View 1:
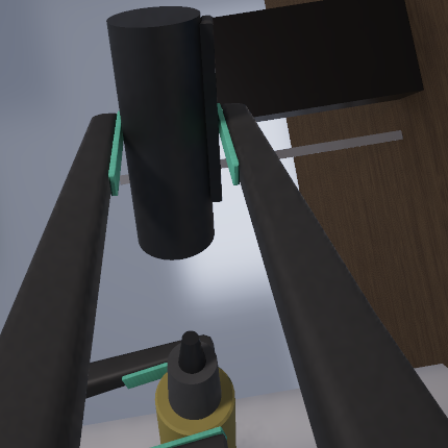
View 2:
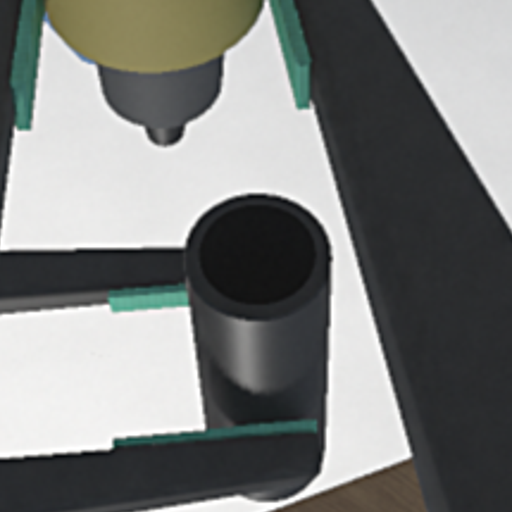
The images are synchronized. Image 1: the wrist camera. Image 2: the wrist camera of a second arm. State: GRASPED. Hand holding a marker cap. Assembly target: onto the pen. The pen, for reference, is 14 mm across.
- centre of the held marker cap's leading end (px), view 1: (176, 235)
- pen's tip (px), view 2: (165, 131)
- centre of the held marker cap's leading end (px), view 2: (257, 252)
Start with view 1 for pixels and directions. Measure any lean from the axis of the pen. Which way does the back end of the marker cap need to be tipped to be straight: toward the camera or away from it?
The back end needs to be tipped toward the camera.
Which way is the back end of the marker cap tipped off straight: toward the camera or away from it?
The back end is tipped away from the camera.
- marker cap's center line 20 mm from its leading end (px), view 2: (261, 335)
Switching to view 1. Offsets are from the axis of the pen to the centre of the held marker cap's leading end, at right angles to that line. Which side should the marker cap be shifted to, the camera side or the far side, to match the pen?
The camera side, 10.1 mm.
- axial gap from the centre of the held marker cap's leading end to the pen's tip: 23.3 mm
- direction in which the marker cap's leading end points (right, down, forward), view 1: [0.07, 0.91, 0.42]
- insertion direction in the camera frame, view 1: [0.05, 0.89, 0.45]
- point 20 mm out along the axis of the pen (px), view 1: (185, 275)
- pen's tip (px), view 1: (190, 337)
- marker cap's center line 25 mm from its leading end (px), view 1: (166, 142)
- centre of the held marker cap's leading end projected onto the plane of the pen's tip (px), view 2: (260, 134)
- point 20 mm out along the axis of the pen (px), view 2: (173, 235)
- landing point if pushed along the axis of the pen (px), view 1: (182, 306)
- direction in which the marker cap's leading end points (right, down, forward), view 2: [-0.06, -0.72, -0.69]
